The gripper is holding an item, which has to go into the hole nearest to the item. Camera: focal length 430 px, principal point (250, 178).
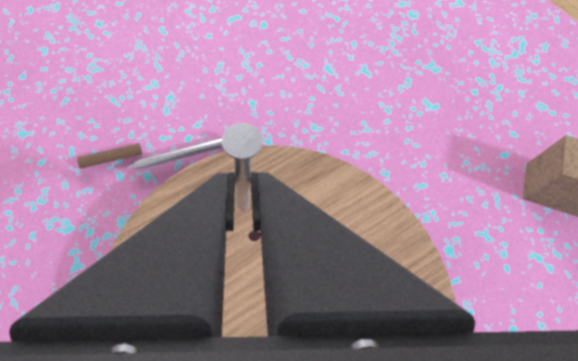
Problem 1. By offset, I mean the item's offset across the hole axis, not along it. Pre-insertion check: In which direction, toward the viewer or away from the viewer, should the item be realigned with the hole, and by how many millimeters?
Toward the viewer, 1.3 mm

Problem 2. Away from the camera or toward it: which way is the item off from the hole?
away

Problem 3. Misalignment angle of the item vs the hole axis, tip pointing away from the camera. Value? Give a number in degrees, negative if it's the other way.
-2
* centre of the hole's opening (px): (254, 235)
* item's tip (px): (243, 211)
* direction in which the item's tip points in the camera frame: [-0.01, 0.43, 0.90]
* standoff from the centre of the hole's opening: 29.9 mm
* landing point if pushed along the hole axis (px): (243, 232)
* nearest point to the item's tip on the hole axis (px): (255, 214)
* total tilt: 2°
